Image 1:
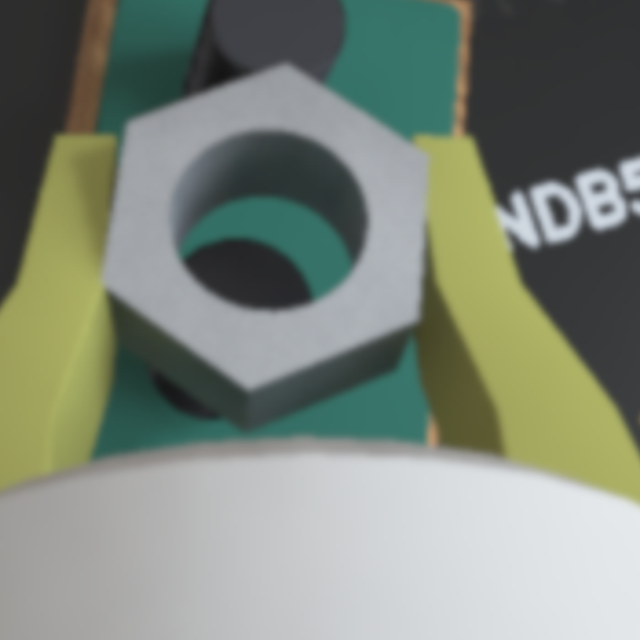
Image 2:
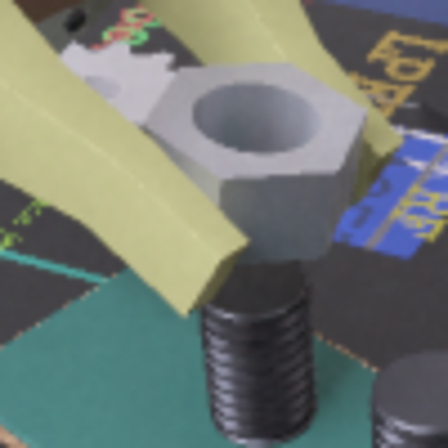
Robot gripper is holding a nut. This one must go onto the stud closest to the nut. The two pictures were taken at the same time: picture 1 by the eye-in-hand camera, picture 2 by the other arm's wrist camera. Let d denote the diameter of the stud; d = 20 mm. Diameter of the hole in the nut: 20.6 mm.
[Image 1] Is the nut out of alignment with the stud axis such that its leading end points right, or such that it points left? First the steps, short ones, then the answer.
Leading end at [263, 278]
10 mm back along its center line: [266, 244]
If it were straight, that would be at [278, 255]
The difference has a component of 11.8 px left
At about 9.21 px/mm, that's 11.8 / 9.21 = 1.3 mm
Its back end leans asin(1.3 / 10) = 7° that way, so its leading end points right
Final answer: right
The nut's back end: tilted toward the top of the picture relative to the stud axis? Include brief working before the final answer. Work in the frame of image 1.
Leading end at [263, 278]
10 mm back along its center line: [266, 244]
If it were straight, that would be at [278, 255]
The difference has a component of 11.2 px toward the top of the picture
At about 9.0 px/mm, that's 11.2 / 9.0 = 1.2 mm
Its back end leans asin(1.2 / 10) = 7° that way, so its leading end points toward the bottom of the picture
Final answer: yes
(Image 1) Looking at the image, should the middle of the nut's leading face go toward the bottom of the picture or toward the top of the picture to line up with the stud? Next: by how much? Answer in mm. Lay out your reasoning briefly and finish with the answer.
Leading end at [263, 278], stud at [241, 309]
Gap along the axis ≈ 16.3 mm
Pushed straight on, it lands at [242, 310]
Its miss has a component of 1.2 px toward the bottom of the picture
Scale that way ≈ 7.75 px/mm
Offset = 1.2 / 7.75 = 0.2 mm
Final answer: up, 0.2 mm
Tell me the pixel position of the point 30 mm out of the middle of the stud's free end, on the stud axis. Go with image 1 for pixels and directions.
[284, 244]
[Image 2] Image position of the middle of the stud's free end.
[252, 282]
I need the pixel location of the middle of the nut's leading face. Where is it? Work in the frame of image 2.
[244, 205]
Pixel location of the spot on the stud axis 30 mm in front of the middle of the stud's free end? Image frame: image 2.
[239, 136]
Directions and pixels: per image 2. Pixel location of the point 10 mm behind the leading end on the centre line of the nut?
[251, 154]
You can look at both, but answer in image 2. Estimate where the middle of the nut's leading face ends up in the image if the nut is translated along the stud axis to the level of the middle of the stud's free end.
[251, 282]
